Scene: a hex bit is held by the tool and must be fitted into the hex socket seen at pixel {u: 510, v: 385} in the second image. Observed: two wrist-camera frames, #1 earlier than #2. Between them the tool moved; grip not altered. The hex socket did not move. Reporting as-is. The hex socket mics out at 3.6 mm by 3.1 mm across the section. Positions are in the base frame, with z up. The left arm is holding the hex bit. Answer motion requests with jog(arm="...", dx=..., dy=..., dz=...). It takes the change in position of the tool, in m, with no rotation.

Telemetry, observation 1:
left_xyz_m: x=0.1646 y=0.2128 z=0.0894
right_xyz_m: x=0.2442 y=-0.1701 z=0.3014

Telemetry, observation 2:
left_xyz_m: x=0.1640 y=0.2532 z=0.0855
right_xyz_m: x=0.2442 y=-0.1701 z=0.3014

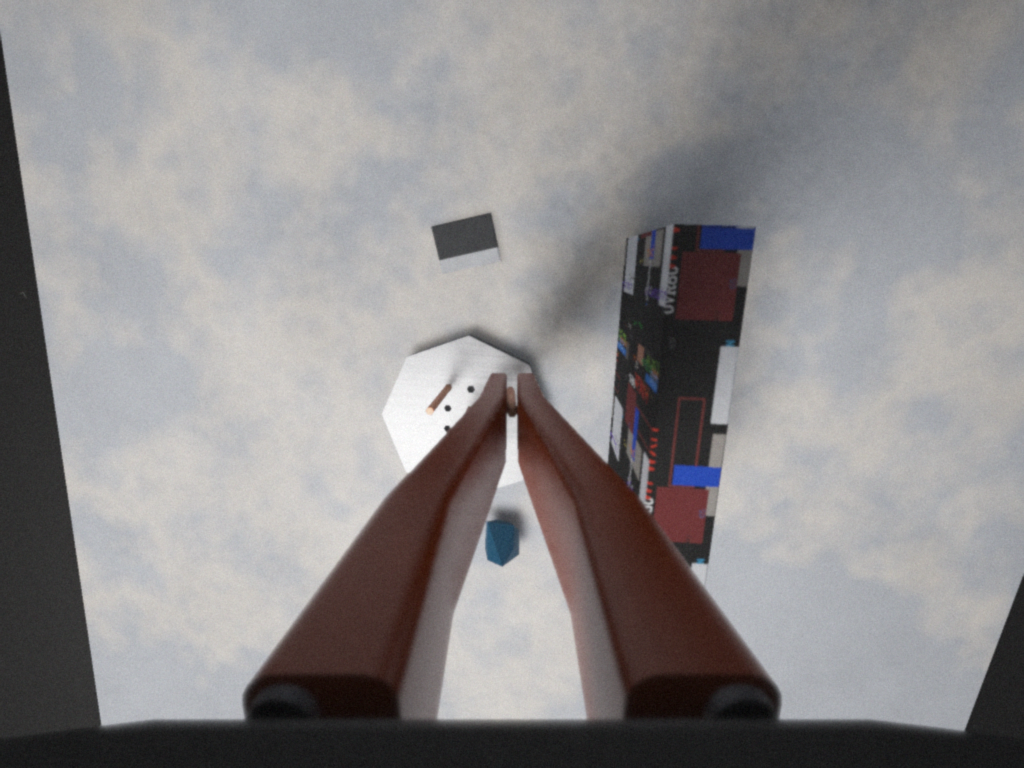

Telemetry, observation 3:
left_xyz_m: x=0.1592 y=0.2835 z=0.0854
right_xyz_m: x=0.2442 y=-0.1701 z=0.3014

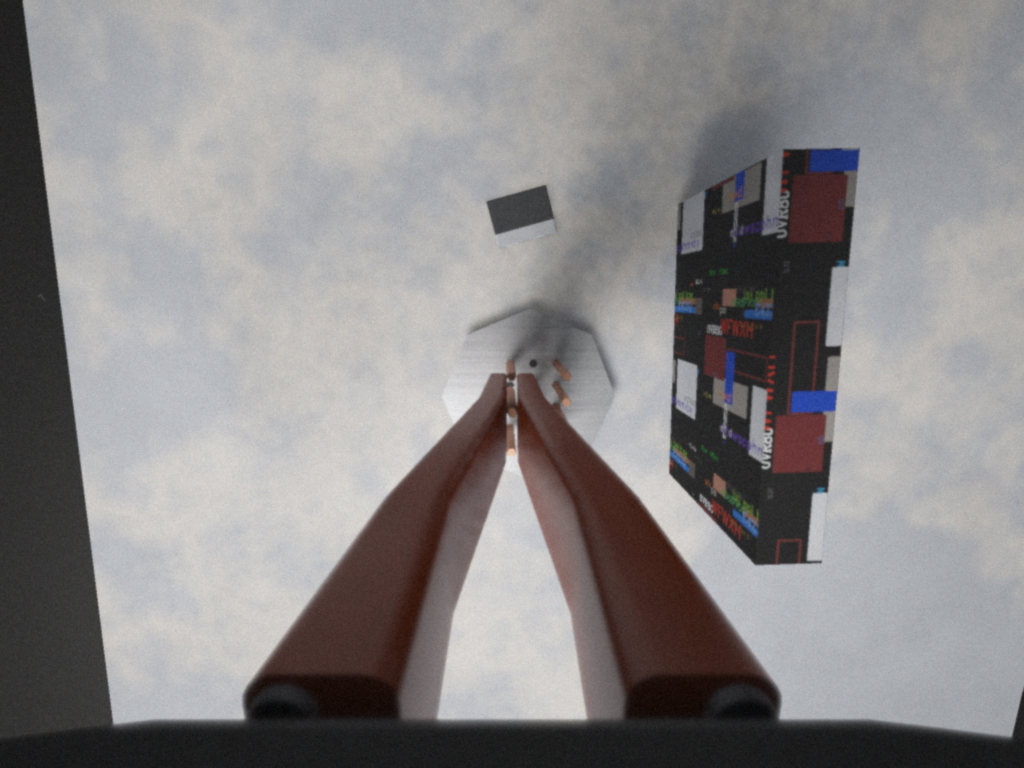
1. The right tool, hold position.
jog(arm="right", dx=0.0000, dy=0.0000, dz=0.0000)
